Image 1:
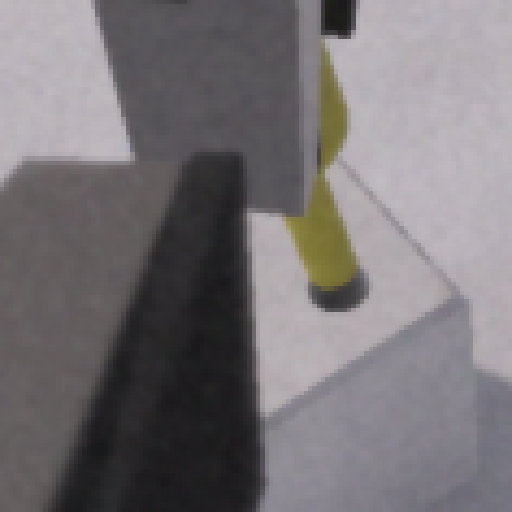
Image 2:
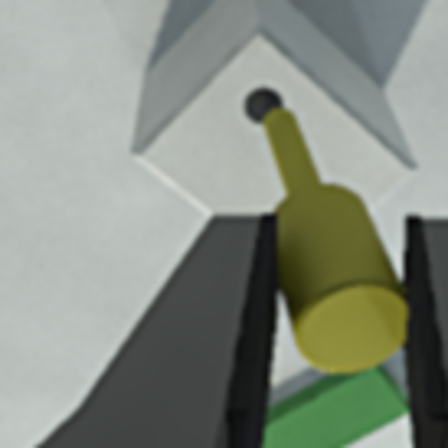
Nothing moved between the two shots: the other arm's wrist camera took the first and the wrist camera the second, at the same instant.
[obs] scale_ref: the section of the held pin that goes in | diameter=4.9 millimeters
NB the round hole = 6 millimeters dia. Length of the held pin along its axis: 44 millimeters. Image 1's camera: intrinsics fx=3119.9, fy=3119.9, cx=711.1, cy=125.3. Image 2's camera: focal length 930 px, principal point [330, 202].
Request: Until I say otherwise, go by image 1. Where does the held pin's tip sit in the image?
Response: [332, 266]
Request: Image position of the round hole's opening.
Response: [338, 286]
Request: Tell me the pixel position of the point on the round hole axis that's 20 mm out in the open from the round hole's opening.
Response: [324, 165]
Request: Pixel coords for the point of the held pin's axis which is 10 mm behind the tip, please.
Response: [311, 215]
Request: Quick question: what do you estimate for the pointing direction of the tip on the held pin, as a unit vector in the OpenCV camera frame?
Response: [0.08, 0.50, 0.86]
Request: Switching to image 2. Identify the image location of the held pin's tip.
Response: [279, 122]
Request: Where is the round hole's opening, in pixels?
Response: [263, 106]
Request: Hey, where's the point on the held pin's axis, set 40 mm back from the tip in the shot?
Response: [345, 303]
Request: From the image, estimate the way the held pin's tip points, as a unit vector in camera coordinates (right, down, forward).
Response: [-0.22, -0.55, 0.81]
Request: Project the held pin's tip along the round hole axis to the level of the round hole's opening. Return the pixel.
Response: [276, 105]
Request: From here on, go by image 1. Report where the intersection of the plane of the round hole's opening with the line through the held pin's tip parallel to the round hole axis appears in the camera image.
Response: [336, 303]
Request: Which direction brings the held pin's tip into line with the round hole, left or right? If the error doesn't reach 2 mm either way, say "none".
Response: none
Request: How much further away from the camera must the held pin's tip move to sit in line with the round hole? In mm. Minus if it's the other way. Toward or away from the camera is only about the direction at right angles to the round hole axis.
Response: 2
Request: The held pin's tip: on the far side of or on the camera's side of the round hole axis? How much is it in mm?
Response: Camera's side, 2 mm
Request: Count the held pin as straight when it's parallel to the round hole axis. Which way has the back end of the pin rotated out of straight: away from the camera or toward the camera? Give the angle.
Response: Toward the camera, 4°
